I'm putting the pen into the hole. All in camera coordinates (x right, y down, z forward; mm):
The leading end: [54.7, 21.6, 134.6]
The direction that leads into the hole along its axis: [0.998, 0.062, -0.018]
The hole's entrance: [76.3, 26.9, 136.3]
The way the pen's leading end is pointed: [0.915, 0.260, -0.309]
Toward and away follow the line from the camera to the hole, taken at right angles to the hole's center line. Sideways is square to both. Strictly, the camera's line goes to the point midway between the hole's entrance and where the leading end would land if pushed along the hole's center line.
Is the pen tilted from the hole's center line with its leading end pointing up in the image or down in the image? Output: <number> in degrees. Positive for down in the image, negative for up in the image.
14
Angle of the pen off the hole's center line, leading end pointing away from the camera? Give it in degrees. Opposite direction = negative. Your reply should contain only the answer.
-15
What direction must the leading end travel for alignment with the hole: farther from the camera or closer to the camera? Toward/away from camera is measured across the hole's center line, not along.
Farther
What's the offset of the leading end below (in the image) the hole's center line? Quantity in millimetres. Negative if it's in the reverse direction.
-3.6
